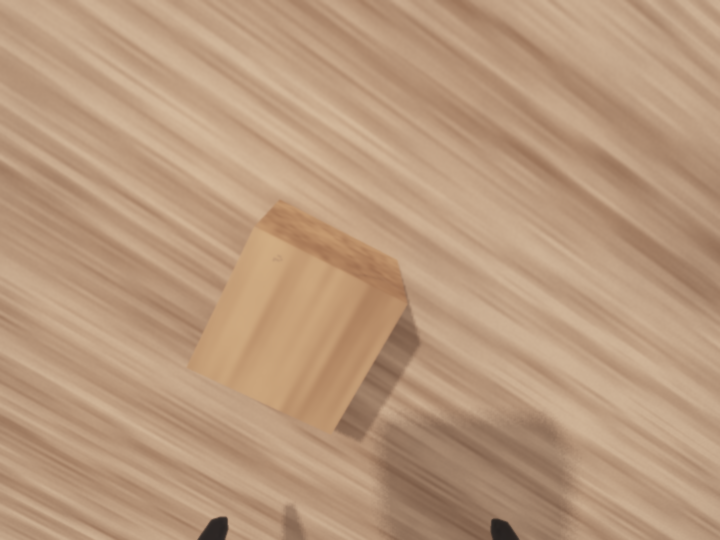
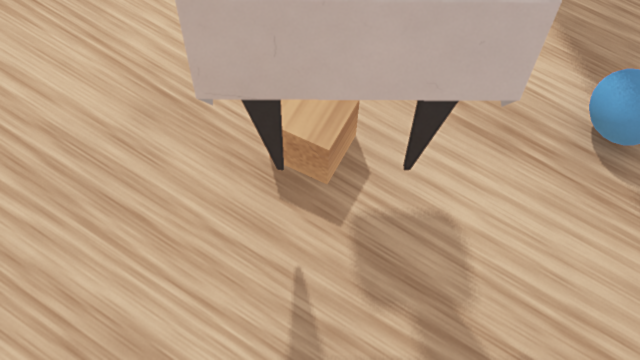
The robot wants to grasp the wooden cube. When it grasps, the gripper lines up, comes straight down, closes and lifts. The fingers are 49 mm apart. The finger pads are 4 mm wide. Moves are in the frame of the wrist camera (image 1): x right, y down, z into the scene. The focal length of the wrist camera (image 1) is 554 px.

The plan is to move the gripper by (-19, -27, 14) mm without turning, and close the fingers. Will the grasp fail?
Yes.

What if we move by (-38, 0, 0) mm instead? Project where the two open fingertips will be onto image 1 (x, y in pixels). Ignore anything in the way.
(23, 523) and (286, 525)
